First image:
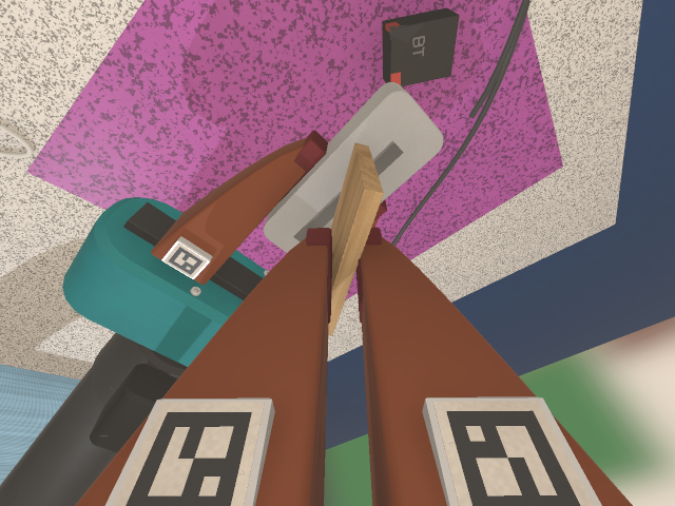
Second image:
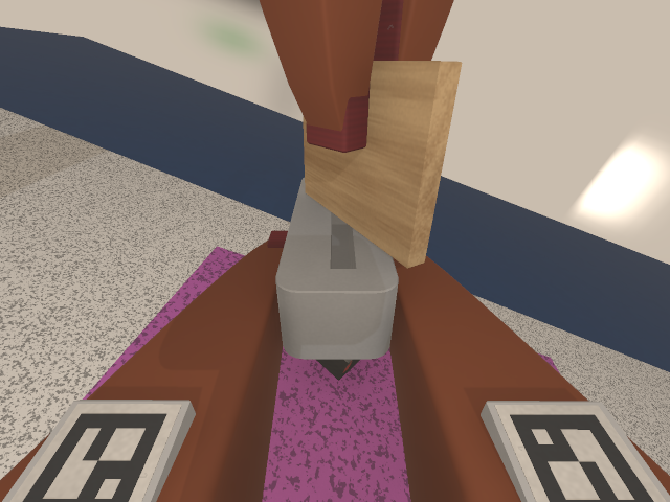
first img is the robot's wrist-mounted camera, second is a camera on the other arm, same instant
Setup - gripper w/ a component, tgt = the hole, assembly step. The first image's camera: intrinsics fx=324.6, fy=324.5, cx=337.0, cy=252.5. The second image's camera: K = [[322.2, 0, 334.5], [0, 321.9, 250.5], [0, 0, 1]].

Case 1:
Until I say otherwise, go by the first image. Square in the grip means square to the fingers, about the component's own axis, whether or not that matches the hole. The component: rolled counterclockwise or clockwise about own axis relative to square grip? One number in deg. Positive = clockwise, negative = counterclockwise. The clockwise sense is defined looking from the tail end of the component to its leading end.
15
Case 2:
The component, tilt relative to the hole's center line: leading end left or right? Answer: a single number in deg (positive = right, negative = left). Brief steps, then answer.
Leading end at [342, 211]
30 mm back along its center line: [344, 251]
If it were straight, that would be at [342, 251]
The difference has a component of 1.8 px right
At about 2.85 px/mm, that's 1.8 / 2.85 = 0.6 mm
Its tail end leans asin(0.6 / 30) = 1° that way, so its leading end points left
=> -1
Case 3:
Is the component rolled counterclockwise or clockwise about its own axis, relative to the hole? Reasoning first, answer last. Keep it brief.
Across its leading end, its midline runs from [335, 210] to [348, 212]
Matched to the hole, that would run from [337, 207] to [346, 215]
So it's rolled about 29° counterclockwise
=> Counterclockwise
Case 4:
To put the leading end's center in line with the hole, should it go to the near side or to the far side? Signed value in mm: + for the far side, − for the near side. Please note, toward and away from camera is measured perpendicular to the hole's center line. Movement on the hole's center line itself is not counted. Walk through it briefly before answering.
The first image: leading end at [342, 211], hole at [343, 198]
The second image: leading end at [352, 221], hole at [341, 217]
Let g be the gap along the axis, d the offset away from the first image's camera, and s the offset to the right in the first image
s ≈ -0.9 mm
In the first image it looks 5.6 mm out along the axis: 0.43 g + 0.9 d + 0.01 s = 5.6
In the second image it looks -1.1 mm out along the axis: 0.91 g - 0.29 d + 0.31 s = -1.1
Solving: g = 0.9 mm, d = 5.8 mm
=> -5.8
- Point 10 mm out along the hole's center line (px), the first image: [344, 209]
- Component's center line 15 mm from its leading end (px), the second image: [354, 173]
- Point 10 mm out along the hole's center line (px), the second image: [341, 188]
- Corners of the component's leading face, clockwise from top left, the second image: [305, 193], [318, 191], [424, 263], [407, 269]
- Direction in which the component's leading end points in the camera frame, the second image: [-0.02, 0.86, 0.50]
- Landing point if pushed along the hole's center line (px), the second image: [352, 223]
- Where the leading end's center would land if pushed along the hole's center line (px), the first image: [342, 210]
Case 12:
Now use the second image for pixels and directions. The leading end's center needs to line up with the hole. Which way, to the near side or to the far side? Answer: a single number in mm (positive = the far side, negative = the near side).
4.5
